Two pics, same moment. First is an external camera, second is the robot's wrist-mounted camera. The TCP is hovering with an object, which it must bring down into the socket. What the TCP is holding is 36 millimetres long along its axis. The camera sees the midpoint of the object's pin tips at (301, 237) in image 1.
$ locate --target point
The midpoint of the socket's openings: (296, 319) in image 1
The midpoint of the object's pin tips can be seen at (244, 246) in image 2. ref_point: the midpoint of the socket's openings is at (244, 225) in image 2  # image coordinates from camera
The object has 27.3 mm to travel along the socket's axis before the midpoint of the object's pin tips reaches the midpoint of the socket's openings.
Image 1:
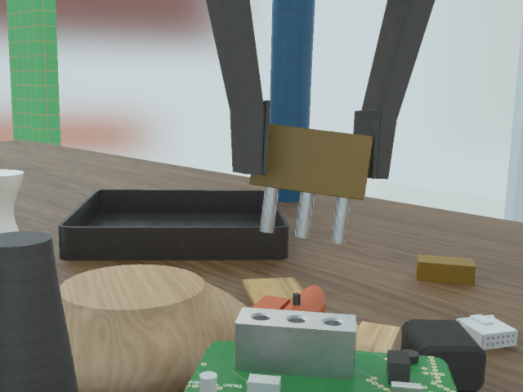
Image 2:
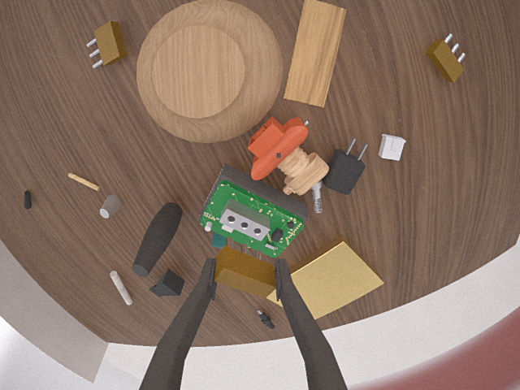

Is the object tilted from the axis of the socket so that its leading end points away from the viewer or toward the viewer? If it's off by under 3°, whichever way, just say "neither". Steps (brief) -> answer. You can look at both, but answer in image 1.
If it were straight, the object would be seen about 76° from end-on
It's seen about 81° from end-on
Its back end leans 81 - 76 = 5° away from the viewer, so its leading end points toward the viewer
Answer: toward
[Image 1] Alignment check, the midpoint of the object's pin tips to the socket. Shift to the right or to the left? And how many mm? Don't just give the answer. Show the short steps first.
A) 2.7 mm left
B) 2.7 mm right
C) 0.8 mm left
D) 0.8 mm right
Leading end at (301, 237), socket at (296, 319)
Gap along the axis ≈ 27.3 mm
Pushed straight in, it lands at (299, 315)
Its miss has a component of 2.4 px to the right
Scale that way ≈ 2.97 px/mm
Offset = 2.4 / 2.97 = 0.8 mm
Answer: C
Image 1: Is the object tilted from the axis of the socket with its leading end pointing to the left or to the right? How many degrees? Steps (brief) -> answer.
Leading end at (301, 237)
30 mm back along its center line: (313, 147)
If it were straight, that would be at (304, 146)
The difference has a component of 9.0 px to the right
At about 3.08 px/mm, that's 9.0 / 3.08 = 2.9 mm
Its back end leans asin(2.9 / 30) = 6° that way, so its leading end points to the left
Answer: left, 6°
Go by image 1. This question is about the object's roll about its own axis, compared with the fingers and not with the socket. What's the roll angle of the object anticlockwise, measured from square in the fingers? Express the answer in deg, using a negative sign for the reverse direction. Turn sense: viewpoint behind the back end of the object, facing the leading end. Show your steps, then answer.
Across its leading end, its midline runs from (260, 230) to (344, 243)
Square in the fingers, that would run from (262, 234) to (339, 239)
So it's rolled about 32° clockwise
Answer: -32
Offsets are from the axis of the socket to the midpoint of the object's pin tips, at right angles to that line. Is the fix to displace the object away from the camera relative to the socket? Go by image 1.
No
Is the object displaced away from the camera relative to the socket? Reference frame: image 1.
Yes
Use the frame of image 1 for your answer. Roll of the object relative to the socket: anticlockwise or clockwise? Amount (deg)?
clockwise, 4°
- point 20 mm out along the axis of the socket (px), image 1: (298, 261)
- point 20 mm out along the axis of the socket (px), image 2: (242, 242)
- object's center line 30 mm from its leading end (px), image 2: (245, 277)
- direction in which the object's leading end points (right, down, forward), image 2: [-0.08, -0.48, 0.87]
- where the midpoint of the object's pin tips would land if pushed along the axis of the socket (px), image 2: (247, 223)
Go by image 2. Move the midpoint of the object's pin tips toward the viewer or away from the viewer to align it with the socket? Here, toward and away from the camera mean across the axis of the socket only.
away
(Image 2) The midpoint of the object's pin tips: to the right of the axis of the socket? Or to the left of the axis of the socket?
right
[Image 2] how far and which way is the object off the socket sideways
1.8 mm right
